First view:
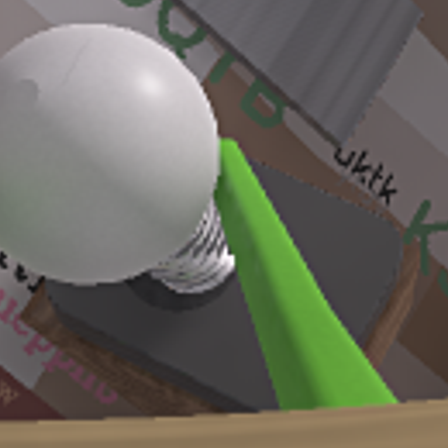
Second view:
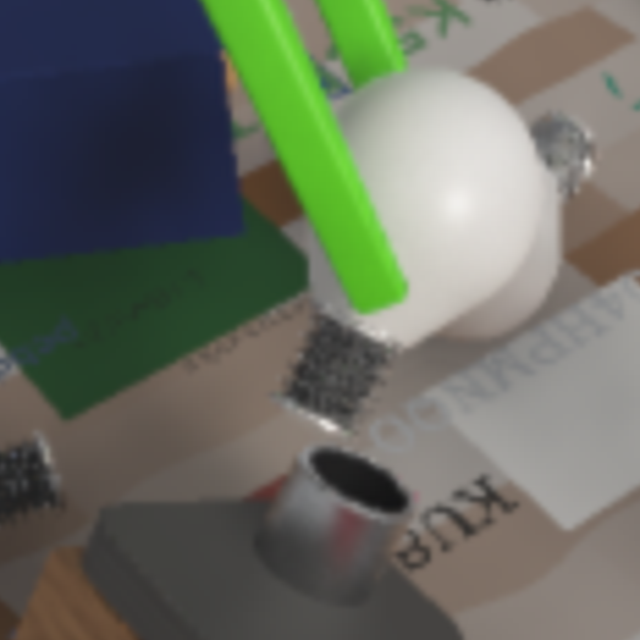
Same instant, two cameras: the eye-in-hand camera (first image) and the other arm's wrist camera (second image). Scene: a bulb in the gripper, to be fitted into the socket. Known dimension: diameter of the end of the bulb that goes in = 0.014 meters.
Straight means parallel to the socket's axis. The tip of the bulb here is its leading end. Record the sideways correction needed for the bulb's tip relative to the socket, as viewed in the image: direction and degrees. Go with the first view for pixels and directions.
Left, 21°
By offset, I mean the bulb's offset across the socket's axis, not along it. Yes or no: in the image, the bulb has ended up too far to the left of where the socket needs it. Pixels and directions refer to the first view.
No
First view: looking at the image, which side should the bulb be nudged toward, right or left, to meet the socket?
left
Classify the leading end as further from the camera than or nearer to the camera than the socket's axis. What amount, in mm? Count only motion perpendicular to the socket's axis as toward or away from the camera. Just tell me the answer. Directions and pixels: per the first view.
9 mm nearer
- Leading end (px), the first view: [199, 248]
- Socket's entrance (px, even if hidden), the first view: [171, 212]
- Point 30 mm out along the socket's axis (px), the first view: [150, 101]
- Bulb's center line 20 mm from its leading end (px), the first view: [134, 192]
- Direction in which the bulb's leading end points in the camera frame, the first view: [0.51, 0.52, 0.69]
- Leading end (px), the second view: [312, 421]
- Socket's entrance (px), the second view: [359, 480]
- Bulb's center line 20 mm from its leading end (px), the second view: [379, 283]
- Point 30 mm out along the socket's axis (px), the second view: [462, 287]
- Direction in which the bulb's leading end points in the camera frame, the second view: [-0.44, 0.88, 0.17]
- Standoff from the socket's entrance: 6 mm
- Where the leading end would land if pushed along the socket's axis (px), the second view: [294, 457]
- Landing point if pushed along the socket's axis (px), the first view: [202, 266]
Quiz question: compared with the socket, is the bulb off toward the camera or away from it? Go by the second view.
Toward it
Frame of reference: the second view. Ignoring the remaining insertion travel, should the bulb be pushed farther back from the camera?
Yes.
